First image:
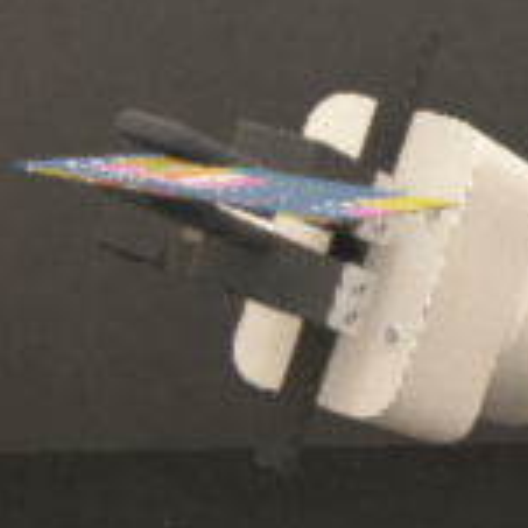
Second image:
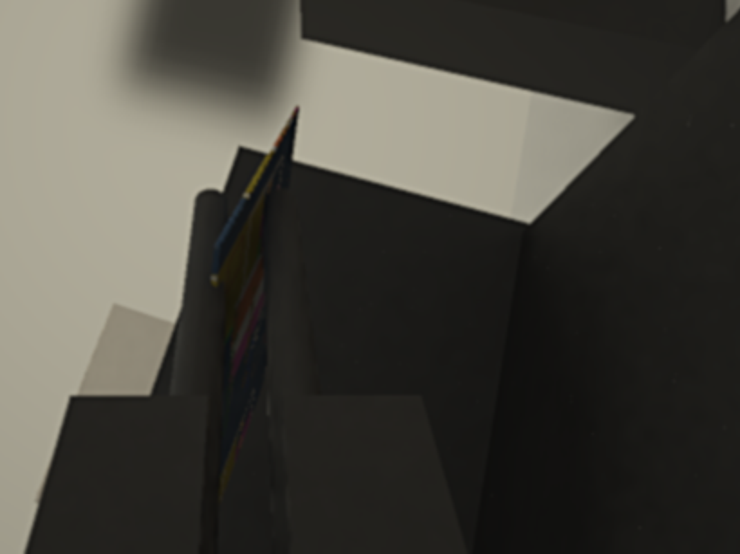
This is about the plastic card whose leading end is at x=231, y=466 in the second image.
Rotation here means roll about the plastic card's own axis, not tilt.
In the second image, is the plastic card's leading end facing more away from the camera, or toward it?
Away

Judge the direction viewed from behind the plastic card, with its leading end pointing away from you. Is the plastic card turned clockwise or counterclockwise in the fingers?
Clockwise

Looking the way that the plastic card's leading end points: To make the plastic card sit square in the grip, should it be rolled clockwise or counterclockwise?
Counterclockwise
